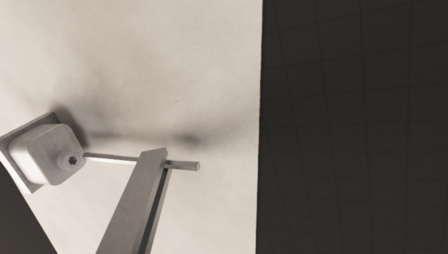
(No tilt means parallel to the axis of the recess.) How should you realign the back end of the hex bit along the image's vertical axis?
Tilt it up
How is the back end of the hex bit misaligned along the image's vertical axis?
Tilted down
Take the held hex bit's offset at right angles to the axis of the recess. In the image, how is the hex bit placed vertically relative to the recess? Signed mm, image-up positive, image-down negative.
+3 mm
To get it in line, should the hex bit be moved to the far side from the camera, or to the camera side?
To the camera side, 5 mm.
